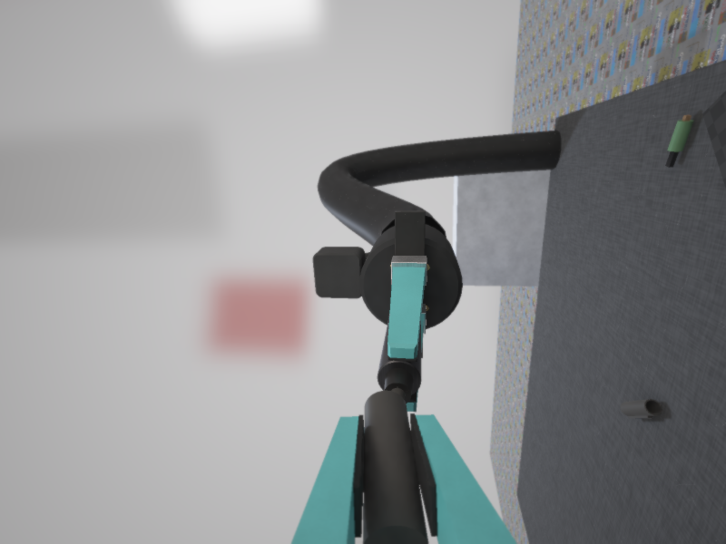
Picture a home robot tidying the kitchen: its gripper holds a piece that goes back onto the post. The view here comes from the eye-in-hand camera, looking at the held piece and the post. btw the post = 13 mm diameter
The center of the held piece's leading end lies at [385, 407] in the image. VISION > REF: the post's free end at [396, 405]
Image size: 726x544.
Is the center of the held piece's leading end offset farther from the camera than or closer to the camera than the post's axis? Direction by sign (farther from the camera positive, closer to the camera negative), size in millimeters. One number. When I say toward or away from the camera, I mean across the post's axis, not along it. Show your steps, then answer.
Leading end at [385, 407], post at [396, 405]
Gap along the axis ≈ 2.1 mm
Pushed straight on, it lands at [385, 404]
Its miss has a component of 1.1 px farther from the camera
Scale that way ≈ 1.99 px/mm
Offset = 1.1 / 1.99 = 0.6 mm
So: 0.6

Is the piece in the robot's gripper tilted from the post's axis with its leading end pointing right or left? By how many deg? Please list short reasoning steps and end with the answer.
Leading end at [385, 407]
50 mm back along its center line: [394, 535]
If it were straight, that would be at [367, 535]
The difference has a component of 27.5 px right
At about 3.78 px/mm, that's 27.5 / 3.78 = 7.3 mm
Its rear end leans asin(7.3 / 50) = 8° that way, so its leading end points left
So: 8 deg left

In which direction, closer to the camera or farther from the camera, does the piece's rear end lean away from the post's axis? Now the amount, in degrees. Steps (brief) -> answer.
If it were straight, the piece would be seen about 40° from end-on
It's seen about 39° from end-on
Its rear end leans 40 - 39 = 1° closer to the camera, so its leading end points farther from the camera
So: 1 deg closer

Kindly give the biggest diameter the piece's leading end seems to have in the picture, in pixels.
42

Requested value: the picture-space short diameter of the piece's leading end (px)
35

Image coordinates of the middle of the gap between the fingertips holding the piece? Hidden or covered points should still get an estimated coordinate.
[387, 431]

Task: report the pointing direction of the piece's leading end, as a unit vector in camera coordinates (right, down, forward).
[0.01, -0.30, 0.95]

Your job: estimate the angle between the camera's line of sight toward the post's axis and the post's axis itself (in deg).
40

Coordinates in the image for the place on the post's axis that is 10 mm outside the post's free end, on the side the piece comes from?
[394, 422]
